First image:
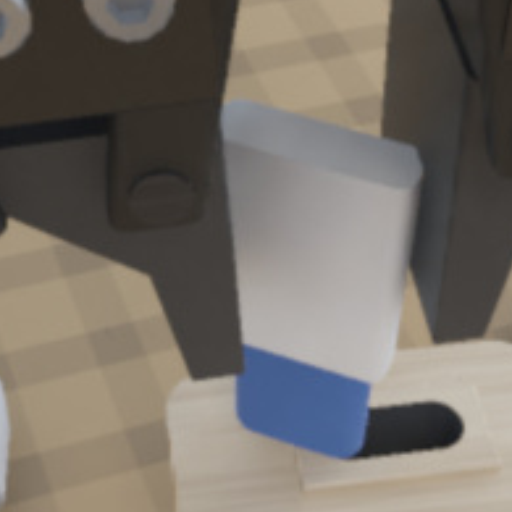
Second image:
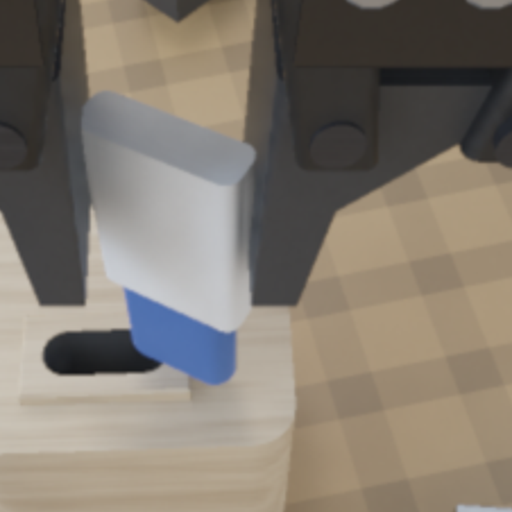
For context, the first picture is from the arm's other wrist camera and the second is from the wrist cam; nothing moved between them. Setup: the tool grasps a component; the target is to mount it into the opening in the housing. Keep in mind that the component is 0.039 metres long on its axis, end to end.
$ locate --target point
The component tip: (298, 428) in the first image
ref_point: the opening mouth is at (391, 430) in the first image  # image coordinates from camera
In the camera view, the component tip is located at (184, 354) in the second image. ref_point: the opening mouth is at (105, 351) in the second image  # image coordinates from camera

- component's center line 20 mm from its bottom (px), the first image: (307, 304)
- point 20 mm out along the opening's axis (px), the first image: (414, 308)
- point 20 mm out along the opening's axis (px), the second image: (83, 259)
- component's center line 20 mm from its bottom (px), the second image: (175, 261)
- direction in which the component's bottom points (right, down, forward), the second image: [0.07, 0.42, 0.90]
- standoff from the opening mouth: 0.6 mm
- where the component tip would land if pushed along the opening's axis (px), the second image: (184, 357)
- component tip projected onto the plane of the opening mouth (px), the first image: (298, 432)
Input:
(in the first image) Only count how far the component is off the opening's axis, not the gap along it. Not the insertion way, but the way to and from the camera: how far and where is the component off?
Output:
2.0 mm too close to the camera
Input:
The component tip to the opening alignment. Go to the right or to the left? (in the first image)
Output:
right
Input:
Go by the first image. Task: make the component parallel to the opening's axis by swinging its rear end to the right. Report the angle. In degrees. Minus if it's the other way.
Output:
0
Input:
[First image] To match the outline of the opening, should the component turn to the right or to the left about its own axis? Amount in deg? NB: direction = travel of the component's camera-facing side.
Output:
right, 31°
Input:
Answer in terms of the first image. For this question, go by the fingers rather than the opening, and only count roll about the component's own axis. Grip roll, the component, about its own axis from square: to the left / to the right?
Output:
left
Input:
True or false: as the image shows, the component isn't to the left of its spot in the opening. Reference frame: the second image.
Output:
True
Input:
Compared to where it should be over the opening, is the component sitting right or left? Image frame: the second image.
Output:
right
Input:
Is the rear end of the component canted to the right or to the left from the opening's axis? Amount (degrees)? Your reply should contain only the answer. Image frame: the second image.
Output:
0°
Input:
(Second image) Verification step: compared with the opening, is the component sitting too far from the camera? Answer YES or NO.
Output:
NO
